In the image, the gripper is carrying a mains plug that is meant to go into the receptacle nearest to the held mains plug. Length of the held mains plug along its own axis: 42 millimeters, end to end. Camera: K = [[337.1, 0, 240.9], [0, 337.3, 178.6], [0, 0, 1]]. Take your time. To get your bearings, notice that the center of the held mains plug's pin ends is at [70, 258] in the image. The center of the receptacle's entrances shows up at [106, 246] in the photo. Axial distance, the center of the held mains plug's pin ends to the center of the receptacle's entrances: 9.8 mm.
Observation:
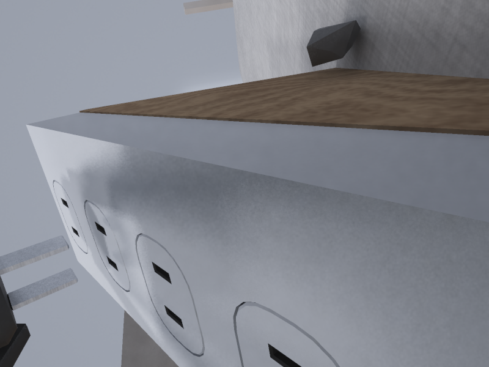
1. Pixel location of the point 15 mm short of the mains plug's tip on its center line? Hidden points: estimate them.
[13, 281]

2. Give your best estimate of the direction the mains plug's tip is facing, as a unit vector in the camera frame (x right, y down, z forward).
[0.76, -0.28, 0.58]

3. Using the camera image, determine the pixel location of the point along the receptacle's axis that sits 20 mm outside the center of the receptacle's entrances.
[37, 279]

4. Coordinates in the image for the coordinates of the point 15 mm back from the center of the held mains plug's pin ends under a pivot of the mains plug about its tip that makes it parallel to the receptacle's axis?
[15, 284]

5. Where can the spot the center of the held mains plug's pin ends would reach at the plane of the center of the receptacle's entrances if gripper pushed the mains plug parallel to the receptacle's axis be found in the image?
[102, 243]

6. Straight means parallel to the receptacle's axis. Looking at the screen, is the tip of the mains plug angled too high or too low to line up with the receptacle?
Too low

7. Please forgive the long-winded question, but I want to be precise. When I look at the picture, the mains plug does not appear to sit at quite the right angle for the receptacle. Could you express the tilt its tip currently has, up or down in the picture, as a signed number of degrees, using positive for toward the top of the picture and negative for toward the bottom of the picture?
-4°

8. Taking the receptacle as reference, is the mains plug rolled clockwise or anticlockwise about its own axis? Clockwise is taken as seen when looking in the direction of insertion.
clockwise

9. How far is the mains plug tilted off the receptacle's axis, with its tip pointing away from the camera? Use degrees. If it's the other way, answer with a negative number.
-1

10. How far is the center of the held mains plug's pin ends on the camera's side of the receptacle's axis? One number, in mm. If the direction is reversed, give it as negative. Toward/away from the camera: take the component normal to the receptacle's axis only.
-4
